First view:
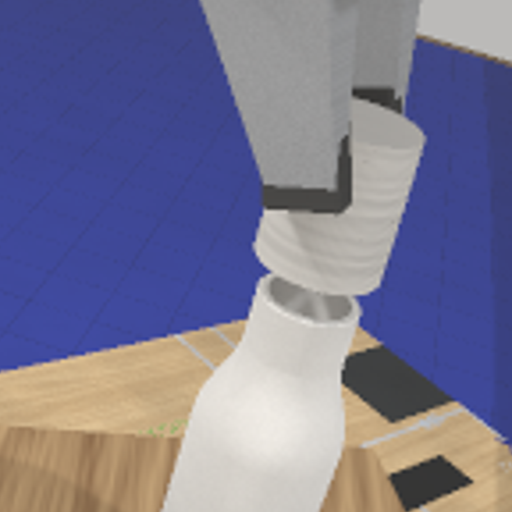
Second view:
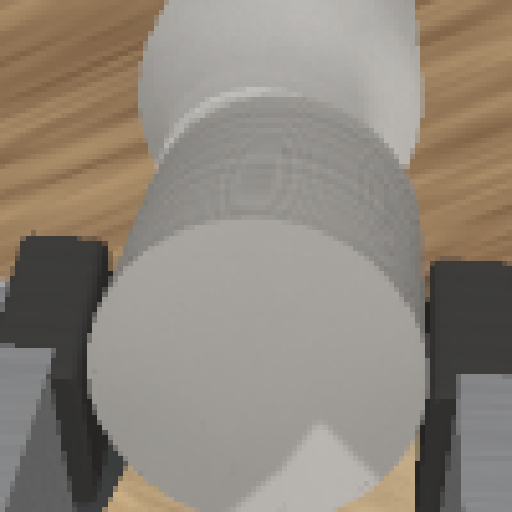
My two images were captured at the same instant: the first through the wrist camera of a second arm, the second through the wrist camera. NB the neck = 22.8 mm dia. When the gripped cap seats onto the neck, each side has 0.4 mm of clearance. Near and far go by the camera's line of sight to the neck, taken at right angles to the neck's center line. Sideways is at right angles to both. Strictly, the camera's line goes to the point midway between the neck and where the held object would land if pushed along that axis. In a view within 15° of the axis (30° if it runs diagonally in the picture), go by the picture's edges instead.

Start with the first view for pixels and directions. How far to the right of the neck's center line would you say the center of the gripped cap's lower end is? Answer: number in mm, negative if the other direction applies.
-1

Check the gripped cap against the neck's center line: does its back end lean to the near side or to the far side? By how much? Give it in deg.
0 deg

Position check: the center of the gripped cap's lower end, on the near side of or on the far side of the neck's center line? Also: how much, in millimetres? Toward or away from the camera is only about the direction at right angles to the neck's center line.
Near side, 3 mm

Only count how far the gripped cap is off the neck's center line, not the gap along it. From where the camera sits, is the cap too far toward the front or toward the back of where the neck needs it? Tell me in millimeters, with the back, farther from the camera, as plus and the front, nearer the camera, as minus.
-3 mm

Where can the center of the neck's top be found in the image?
[310, 296]

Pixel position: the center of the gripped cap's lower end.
[317, 263]

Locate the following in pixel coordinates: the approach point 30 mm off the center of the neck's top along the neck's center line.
[348, 167]

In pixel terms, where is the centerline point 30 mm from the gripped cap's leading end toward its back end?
[356, 128]

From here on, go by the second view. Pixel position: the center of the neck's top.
[262, 198]

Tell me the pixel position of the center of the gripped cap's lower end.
[283, 232]

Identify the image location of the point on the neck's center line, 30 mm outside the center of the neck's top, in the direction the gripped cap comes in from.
[238, 320]

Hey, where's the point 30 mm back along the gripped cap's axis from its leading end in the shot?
[259, 369]

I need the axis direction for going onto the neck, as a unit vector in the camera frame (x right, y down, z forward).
[0.00, -0.54, 0.84]

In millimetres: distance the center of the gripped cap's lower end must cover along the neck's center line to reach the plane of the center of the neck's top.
9 mm

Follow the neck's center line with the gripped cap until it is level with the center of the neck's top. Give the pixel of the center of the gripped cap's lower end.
[288, 199]

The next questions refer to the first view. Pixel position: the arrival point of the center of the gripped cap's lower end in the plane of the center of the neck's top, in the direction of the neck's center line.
[305, 301]

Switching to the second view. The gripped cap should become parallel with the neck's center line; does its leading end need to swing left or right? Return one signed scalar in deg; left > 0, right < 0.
0
